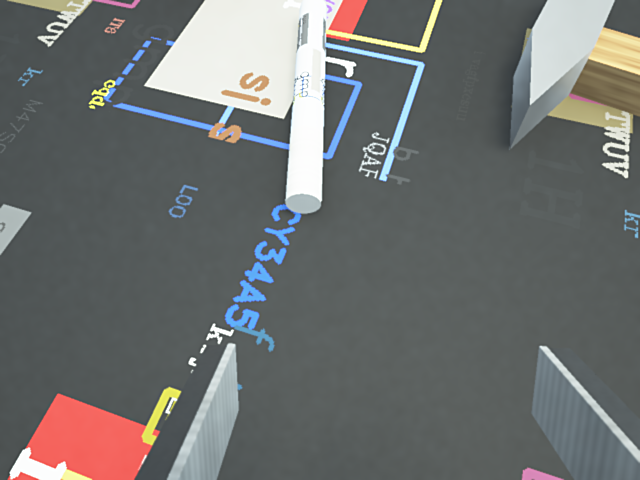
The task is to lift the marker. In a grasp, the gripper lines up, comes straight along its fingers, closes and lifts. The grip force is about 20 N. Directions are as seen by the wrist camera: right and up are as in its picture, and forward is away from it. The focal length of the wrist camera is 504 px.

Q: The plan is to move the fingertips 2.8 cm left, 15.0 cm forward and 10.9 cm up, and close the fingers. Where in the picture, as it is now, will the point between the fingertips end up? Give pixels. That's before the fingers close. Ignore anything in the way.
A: (288, 73)

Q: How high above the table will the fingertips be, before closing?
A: 2.4 cm

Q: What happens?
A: The fingers miss it, and close on air.

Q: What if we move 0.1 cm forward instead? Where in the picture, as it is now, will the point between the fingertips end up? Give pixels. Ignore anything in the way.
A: (384, 375)

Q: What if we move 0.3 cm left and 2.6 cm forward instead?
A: (358, 349)

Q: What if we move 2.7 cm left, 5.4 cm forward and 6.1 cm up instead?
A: (273, 129)

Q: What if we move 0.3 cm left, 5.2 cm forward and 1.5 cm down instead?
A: (353, 382)
